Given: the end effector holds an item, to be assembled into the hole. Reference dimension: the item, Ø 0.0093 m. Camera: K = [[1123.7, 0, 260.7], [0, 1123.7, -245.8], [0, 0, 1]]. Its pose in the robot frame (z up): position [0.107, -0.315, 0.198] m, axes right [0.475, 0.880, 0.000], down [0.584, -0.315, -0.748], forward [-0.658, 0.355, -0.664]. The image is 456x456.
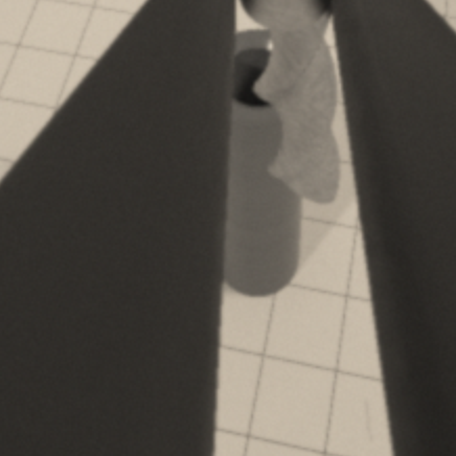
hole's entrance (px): [256, 72]
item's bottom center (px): [305, 179]
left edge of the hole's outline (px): [223, 71]
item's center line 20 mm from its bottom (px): [298, 116]
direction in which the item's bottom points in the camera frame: [0.07, 0.65, 0.75]
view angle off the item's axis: 20 degrees
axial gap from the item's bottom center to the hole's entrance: 0.002 m
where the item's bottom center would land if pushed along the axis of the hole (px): [304, 186]
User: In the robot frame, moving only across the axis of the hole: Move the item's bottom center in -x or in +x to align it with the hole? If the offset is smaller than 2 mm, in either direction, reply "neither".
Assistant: -x
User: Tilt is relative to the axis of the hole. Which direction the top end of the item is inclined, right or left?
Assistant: It is inclined to the left.
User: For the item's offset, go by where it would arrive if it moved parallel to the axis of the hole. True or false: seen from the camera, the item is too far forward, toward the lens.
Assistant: True
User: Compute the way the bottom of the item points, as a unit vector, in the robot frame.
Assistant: [-0.08, 0.12, -0.99]
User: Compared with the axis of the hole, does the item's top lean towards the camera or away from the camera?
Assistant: towards
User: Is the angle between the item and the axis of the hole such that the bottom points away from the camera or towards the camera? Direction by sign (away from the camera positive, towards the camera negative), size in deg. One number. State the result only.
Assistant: 8
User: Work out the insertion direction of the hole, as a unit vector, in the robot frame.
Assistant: [0.00, 0.00, -1.00]
